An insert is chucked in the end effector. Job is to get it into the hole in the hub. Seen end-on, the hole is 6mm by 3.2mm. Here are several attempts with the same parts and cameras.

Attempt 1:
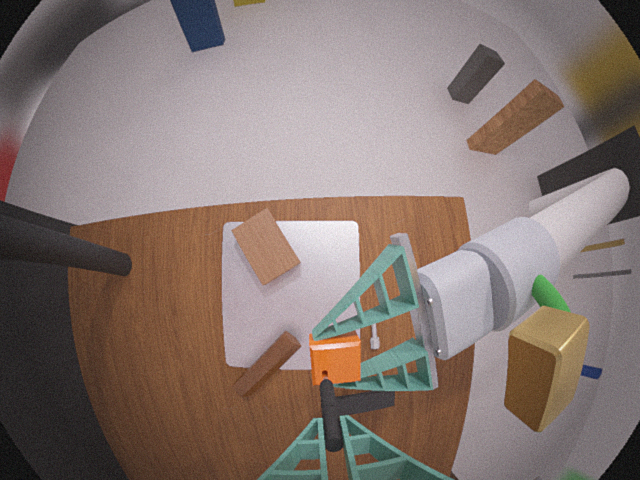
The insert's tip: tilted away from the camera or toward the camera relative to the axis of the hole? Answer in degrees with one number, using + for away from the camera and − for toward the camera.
0
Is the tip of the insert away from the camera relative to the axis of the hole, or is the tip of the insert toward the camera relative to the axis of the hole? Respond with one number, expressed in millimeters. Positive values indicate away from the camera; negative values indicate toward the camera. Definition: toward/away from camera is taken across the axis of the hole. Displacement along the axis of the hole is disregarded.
0.0
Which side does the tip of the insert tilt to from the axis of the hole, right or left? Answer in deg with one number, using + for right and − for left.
0
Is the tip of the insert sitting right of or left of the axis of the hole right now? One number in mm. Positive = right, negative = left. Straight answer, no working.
0.0
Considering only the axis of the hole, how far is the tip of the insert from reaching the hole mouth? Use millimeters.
5.3 mm

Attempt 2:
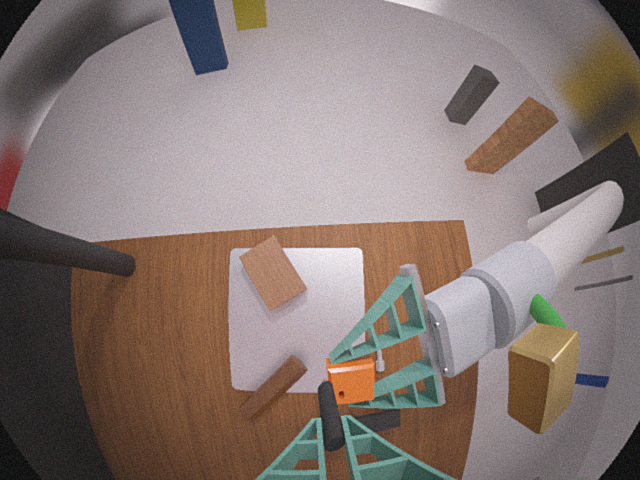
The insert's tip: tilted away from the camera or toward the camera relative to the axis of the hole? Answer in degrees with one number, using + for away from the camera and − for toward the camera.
-4
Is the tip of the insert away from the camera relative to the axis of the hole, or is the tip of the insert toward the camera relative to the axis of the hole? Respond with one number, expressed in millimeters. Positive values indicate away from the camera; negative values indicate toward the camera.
-16.1
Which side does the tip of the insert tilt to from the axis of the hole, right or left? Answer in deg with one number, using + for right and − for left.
-1
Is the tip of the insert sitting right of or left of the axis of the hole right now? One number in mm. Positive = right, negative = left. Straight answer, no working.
-7.9
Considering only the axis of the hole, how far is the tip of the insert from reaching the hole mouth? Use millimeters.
7.5 mm

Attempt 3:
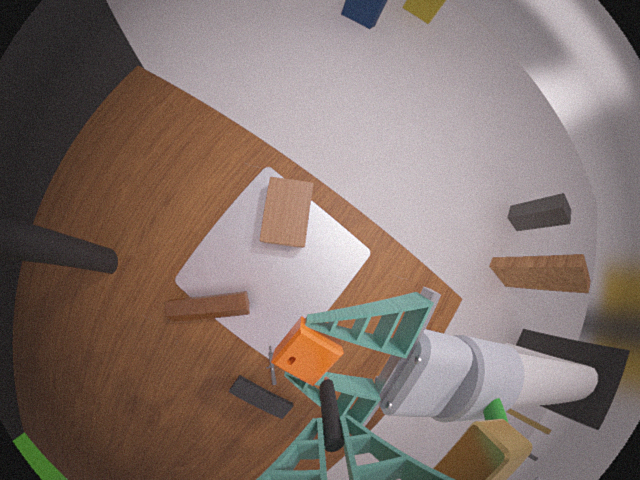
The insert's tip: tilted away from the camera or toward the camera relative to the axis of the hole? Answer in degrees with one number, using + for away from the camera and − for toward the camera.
1
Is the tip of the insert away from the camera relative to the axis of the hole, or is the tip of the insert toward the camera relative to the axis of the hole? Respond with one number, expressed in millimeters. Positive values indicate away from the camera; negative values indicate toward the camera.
10.8
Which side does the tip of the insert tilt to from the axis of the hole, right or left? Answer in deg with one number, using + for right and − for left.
0
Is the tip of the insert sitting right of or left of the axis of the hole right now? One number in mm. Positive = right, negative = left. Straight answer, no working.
17.4
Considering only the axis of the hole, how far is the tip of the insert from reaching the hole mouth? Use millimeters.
2.4 mm

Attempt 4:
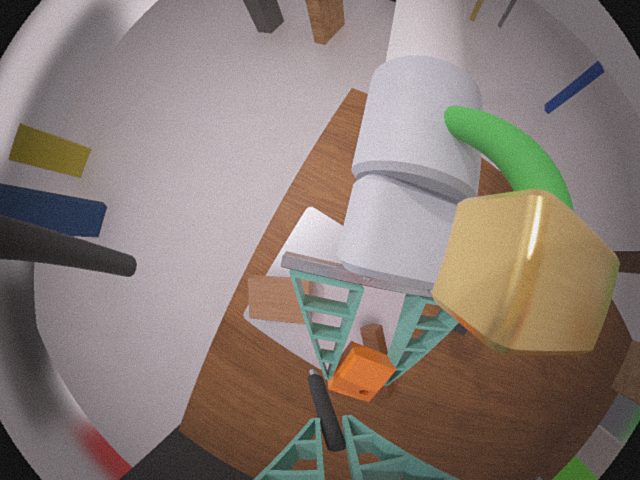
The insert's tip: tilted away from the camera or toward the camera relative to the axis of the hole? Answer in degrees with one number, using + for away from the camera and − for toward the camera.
-11
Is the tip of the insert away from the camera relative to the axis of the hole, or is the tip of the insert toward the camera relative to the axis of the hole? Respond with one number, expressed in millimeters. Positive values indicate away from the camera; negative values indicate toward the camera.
-21.2
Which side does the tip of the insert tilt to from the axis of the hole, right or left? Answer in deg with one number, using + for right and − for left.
-10
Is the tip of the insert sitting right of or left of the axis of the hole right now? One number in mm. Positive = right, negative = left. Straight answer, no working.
-24.0
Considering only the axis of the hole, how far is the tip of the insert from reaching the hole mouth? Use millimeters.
0.8 mm

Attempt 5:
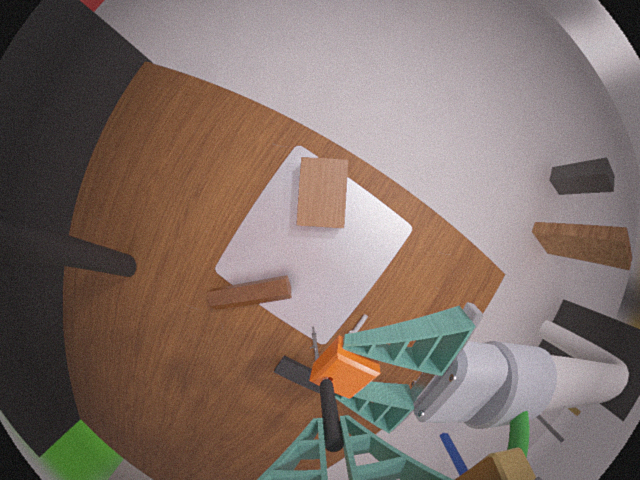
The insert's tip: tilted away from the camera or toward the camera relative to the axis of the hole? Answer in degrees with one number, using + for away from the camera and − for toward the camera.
12
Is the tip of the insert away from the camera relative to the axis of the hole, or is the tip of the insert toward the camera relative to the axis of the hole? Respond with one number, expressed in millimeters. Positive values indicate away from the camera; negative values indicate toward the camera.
-0.7
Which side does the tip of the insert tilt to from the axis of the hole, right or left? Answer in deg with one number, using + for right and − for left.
-9
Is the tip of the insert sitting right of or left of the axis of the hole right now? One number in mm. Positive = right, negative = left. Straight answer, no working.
-1.5
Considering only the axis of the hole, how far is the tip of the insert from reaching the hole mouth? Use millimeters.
0.7 mm

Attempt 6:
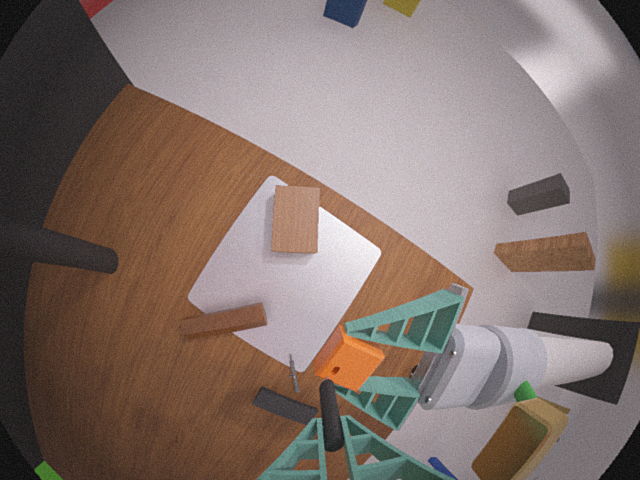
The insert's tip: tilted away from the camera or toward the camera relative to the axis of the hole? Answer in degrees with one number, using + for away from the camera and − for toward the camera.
0
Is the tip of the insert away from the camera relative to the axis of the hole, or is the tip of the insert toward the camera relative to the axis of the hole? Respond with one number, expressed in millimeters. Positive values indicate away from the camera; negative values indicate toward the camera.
5.3
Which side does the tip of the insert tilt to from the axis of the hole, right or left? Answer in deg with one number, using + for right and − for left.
-1
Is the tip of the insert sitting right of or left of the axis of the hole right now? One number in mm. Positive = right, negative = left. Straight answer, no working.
-5.4
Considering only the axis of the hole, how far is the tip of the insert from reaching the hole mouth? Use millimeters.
0.2 mm

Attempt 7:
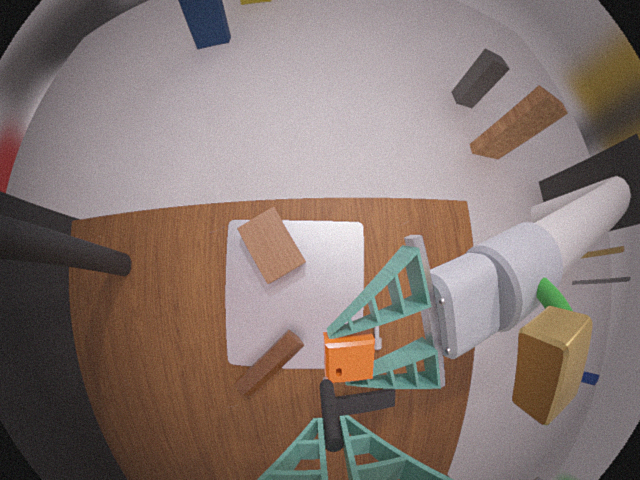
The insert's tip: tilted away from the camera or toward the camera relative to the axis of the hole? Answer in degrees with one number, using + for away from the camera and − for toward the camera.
0
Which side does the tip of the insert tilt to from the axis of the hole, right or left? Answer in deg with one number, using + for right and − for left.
0
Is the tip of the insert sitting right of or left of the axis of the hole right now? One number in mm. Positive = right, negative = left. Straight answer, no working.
-7.5
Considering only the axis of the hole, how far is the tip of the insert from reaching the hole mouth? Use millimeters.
6.5 mm

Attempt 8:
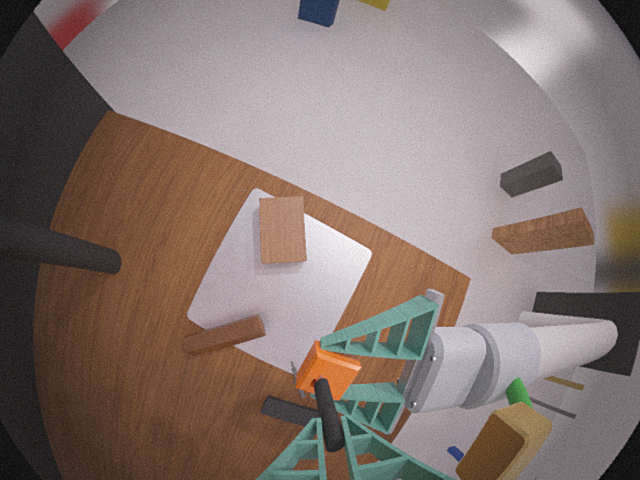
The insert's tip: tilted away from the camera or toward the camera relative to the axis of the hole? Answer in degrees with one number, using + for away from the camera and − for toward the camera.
-3
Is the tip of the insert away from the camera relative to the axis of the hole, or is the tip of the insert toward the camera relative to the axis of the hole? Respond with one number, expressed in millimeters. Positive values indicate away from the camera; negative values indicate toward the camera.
-5.3
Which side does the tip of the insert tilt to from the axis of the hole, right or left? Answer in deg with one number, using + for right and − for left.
-5
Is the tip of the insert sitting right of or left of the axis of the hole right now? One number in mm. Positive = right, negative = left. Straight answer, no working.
3.1
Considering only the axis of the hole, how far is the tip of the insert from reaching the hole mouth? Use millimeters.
3.2 mm
